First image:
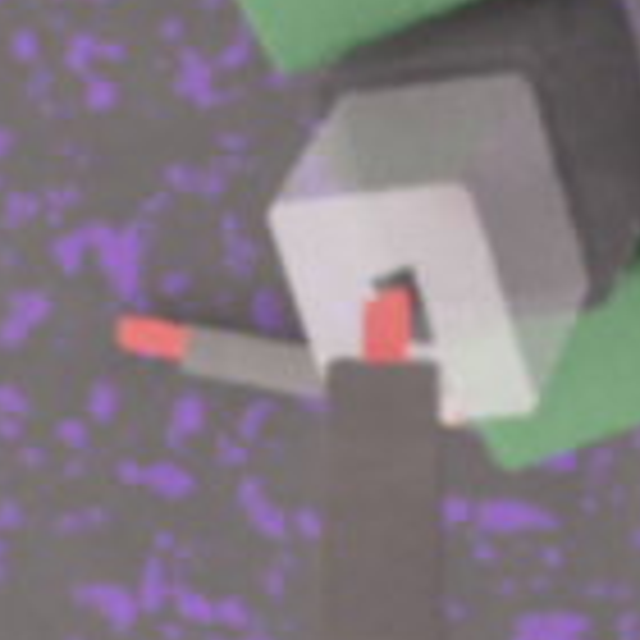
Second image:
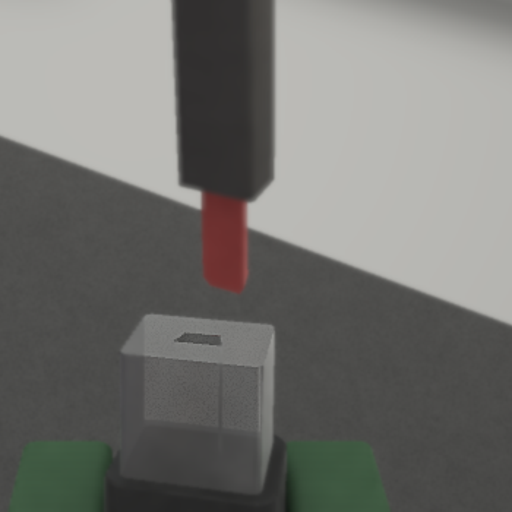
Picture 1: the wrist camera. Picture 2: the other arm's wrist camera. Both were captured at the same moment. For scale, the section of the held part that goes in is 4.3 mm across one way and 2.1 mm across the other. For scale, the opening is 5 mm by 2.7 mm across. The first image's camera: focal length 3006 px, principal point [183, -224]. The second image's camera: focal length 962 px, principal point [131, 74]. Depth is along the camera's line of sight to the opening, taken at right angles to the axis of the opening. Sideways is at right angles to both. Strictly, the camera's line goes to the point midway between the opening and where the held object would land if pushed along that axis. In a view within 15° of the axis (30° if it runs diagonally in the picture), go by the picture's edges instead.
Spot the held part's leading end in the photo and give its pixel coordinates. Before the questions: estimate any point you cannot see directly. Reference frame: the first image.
[383, 318]

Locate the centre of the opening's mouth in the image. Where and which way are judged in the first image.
[401, 308]

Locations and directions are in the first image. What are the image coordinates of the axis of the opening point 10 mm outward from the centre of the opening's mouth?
[345, 413]

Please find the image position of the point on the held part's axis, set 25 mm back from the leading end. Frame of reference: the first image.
[379, 592]

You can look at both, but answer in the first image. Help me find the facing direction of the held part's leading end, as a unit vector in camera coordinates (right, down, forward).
[0.07, -0.29, 0.95]

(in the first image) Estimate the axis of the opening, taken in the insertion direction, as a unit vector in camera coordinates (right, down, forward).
[0.34, -0.37, 0.86]

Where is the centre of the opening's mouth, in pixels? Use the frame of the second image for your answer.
[200, 338]

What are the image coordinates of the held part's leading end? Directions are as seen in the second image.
[228, 285]

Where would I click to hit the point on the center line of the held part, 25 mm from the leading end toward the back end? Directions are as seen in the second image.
[224, 43]

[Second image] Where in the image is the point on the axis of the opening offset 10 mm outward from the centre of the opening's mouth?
[201, 240]

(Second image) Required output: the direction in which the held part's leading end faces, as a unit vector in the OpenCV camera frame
[0.05, 0.92, 0.38]

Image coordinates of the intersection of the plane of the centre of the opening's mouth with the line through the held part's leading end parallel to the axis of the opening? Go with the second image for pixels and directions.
[227, 348]

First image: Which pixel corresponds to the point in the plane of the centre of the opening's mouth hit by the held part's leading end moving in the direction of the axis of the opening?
[418, 255]

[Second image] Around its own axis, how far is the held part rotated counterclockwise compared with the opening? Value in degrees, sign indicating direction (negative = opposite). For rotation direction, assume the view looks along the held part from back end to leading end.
-17

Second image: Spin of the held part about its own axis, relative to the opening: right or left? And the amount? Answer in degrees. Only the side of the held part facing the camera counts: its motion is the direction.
Left, 17 deg

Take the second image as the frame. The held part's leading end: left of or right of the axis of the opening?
Right

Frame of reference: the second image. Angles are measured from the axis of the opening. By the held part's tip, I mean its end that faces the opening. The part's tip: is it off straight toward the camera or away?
Away, by 17°.

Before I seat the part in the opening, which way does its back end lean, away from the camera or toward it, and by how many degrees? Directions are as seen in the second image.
Toward the camera, by 17 degrees.

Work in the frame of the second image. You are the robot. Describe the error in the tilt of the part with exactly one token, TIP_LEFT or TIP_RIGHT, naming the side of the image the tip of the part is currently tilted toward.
TIP_RIGHT

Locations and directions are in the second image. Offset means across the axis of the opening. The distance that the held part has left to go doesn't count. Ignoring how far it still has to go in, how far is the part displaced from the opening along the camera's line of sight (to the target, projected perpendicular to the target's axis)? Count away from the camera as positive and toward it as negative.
-2.3 mm

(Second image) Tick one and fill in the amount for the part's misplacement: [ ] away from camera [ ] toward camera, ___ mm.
Toward camera, 2.3 mm
